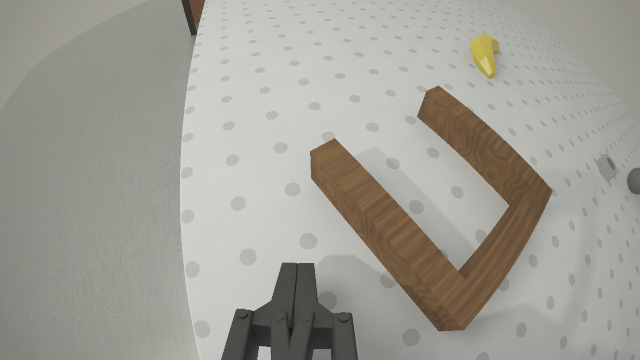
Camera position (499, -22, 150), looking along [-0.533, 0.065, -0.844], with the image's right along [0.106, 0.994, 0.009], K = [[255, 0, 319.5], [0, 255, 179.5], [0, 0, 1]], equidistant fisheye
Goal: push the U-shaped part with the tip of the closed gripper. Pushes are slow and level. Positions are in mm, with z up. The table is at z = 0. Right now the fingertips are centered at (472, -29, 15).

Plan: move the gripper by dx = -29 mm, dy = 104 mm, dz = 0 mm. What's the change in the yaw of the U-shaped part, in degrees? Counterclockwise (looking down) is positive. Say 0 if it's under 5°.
0

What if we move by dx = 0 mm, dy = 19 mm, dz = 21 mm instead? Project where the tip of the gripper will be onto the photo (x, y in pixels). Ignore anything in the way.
(337, 262)

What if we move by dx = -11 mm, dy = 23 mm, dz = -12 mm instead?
(337, 256)
